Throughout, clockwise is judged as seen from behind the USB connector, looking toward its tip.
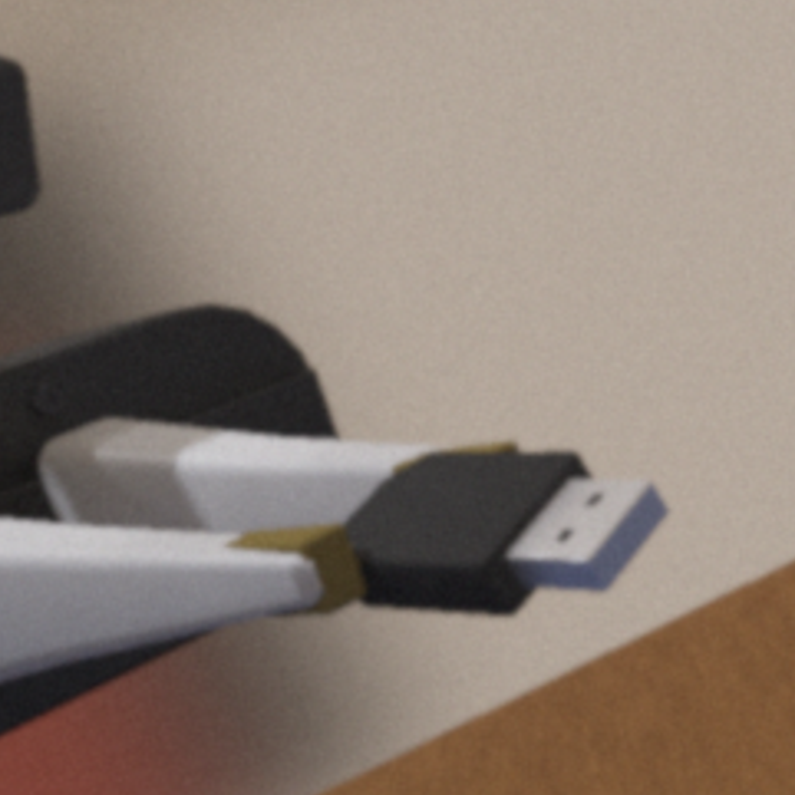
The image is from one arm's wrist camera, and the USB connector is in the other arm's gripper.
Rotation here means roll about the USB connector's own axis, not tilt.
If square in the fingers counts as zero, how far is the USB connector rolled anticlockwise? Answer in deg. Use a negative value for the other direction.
-19.7
